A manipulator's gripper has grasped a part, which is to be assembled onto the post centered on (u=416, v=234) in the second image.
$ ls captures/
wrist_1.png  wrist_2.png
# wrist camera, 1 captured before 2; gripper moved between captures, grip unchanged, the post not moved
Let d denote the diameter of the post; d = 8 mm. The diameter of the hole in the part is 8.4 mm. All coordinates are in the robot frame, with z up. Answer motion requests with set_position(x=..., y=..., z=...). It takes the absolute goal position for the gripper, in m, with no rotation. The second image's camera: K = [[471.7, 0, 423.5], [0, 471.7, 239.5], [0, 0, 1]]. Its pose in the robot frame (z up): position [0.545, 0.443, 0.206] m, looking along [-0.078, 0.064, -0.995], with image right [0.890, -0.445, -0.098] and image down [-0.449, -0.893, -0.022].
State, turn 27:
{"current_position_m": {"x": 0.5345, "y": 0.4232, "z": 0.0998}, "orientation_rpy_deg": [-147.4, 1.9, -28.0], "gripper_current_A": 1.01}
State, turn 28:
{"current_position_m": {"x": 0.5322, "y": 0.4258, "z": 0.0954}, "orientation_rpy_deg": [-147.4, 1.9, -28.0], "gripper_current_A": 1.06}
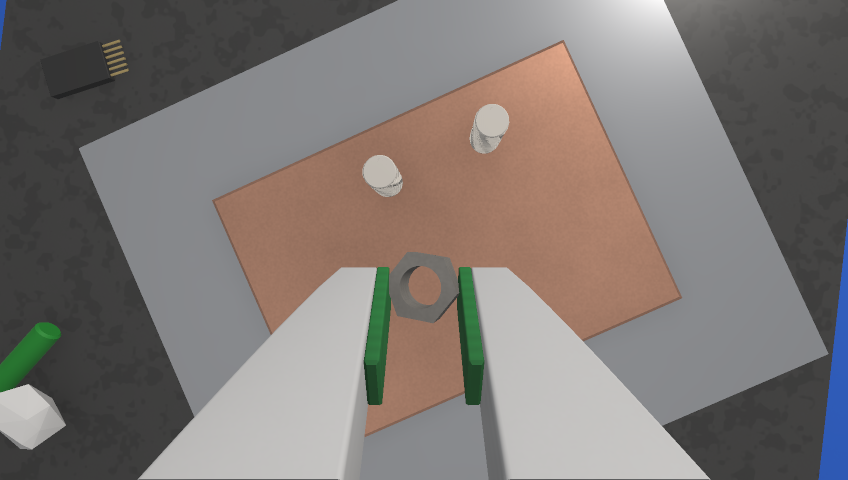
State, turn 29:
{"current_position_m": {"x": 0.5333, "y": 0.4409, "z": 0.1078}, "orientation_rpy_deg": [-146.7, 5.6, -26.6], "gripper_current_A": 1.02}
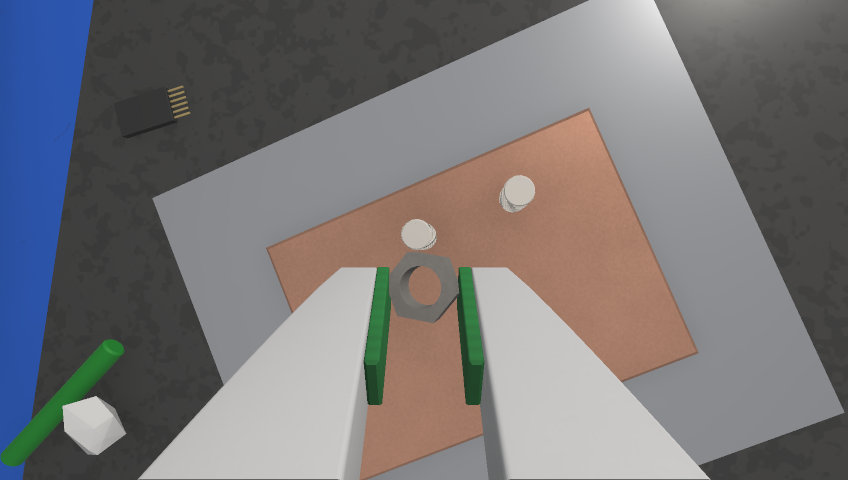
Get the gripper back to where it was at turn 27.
set_position(x=0.5345, y=0.4232, z=0.0998)
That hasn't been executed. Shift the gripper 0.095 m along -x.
set_position(x=0.4383, y=0.4409, z=0.1078)
